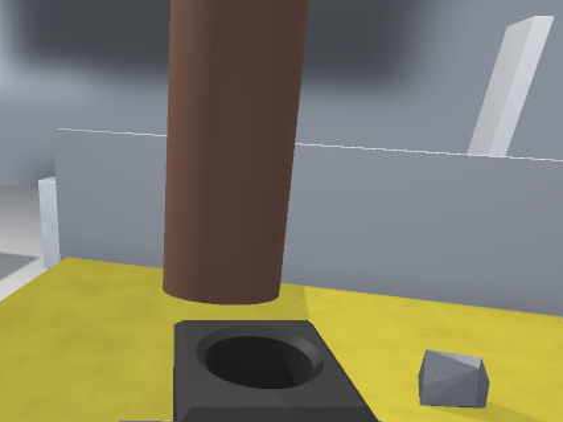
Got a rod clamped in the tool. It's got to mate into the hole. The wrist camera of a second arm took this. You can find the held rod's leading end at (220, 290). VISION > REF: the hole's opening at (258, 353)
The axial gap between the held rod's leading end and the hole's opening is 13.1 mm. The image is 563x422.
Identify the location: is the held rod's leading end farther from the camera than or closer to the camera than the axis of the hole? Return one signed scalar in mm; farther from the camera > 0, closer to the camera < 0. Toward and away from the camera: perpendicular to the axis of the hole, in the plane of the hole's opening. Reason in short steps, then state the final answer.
Tip at (220, 290), hole at (258, 353)
Gap along the axis ≈ 13.1 mm
Pushed straight in, it lands at (216, 359)
Its miss has a component of 9.5 px closer to the camera
Scale that way ≈ 2.77 px/mm
Offset = 9.5 / 2.77 = 3.4 mm
Final answer: -3.4
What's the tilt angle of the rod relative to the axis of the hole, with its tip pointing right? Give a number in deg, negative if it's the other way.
0
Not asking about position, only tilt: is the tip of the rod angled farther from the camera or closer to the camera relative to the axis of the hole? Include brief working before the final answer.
If it were straight, the rod would be seen about 69° from end-on
It's seen about 78° from end-on
Its tail end leans 78 - 69 = 9° farther from the camera, so its tip points closer to the camera
Final answer: closer
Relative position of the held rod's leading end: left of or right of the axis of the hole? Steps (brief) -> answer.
Tip at (220, 290), hole at (258, 353)
Gap along the axis ≈ 13.1 mm
Pushed straight in, it lands at (216, 359)
Its miss has a component of 41.5 px left
Scale that way ≈ 5.65 px/mm
Offset = 41.5 / 5.65 = 7.3 mm
Final answer: left
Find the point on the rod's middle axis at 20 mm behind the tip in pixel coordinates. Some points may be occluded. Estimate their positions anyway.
(228, 161)
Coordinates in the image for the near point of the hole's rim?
(258, 383)
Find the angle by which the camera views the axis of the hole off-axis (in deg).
61
